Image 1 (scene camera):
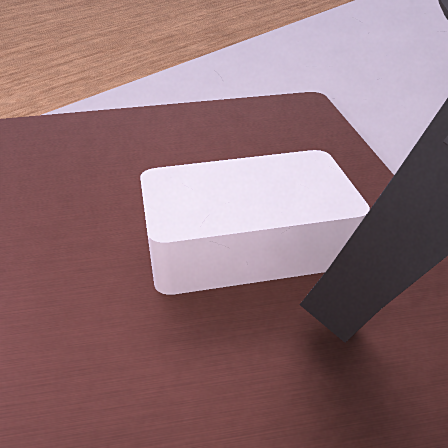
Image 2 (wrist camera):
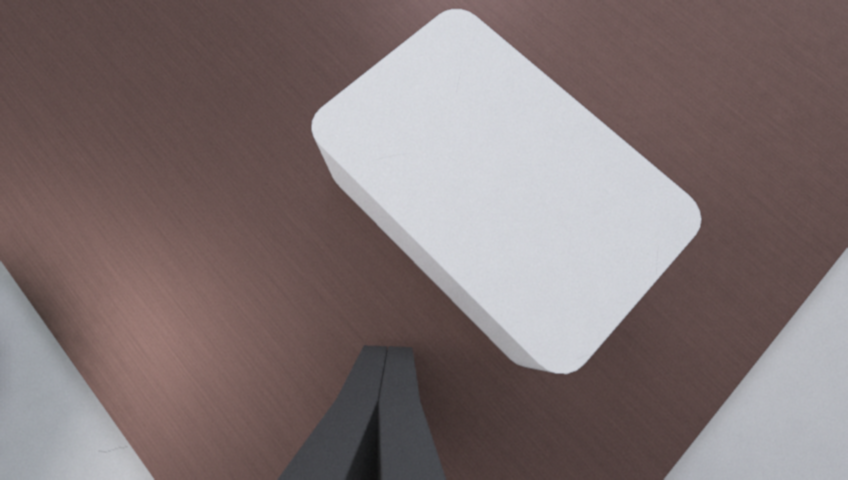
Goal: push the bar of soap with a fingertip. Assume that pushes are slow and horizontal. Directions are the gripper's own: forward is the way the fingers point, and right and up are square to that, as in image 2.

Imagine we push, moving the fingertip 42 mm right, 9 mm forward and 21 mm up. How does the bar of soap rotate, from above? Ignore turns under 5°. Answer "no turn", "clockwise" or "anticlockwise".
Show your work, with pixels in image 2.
The push goes from [386, 382] to [537, 303].
In image 2, it goes mostly right.
The center of mass is at [493, 188]. Projected to the push's height, it's at [488, 197].
The push's line passes below the center of mass.
Pushing right, below the center of mass, turns it counterclockwise.
Answer: anticlockwise

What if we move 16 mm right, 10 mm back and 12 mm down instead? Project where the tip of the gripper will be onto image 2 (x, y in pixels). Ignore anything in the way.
[445, 448]
